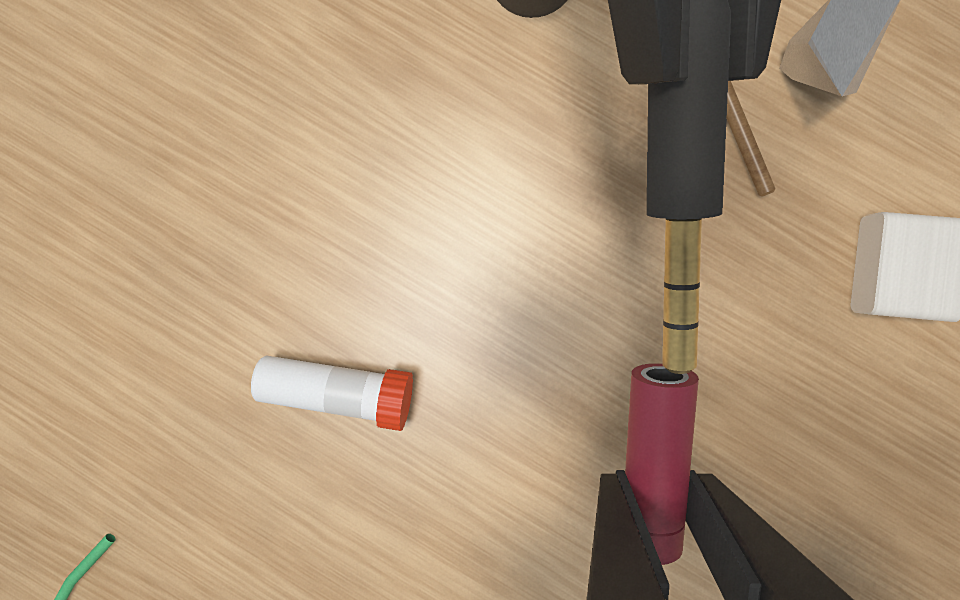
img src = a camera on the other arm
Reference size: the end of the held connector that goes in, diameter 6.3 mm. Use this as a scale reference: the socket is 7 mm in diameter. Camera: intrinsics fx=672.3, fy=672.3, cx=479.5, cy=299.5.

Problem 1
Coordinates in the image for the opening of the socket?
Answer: (664, 374)
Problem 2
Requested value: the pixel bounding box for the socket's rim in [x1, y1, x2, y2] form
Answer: [646, 368, 683, 381]
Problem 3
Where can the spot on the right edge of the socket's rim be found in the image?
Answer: (683, 376)
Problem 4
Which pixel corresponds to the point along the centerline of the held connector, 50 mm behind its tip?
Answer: (687, 98)
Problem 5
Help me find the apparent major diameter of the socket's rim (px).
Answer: 37 px
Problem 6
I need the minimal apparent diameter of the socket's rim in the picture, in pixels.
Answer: 13 px
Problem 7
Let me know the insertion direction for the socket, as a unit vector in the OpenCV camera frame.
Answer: [0.00, 0.96, 0.27]
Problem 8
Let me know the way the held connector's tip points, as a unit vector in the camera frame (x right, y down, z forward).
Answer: [0.05, 0.96, 0.26]
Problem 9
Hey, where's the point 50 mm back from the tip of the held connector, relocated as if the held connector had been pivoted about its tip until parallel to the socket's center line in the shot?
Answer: (702, 97)
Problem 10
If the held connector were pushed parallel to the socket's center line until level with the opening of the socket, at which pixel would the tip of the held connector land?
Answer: (678, 376)
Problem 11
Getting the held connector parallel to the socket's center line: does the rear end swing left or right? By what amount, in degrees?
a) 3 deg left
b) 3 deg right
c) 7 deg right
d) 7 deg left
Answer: b
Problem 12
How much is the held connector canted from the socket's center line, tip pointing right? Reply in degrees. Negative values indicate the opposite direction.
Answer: 3
